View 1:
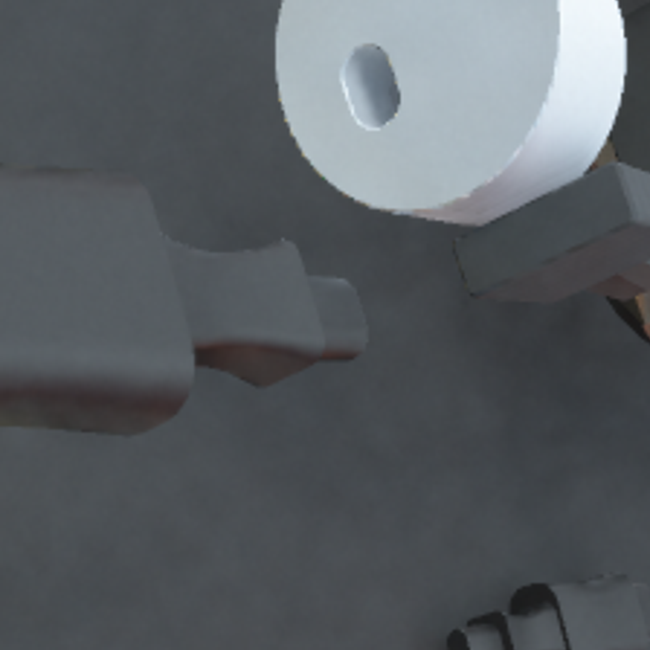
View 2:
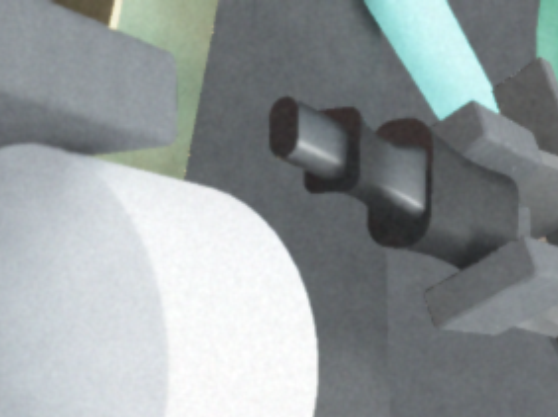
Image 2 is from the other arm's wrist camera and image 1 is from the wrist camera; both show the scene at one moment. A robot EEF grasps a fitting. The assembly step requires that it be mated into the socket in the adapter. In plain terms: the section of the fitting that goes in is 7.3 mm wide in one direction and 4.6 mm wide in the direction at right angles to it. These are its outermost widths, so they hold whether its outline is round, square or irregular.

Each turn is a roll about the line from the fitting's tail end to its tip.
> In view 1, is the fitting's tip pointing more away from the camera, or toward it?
away
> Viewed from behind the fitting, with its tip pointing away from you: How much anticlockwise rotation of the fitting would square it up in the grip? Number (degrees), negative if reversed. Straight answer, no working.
-24
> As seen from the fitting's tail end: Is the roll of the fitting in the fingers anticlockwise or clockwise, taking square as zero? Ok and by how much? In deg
24° anticlockwise
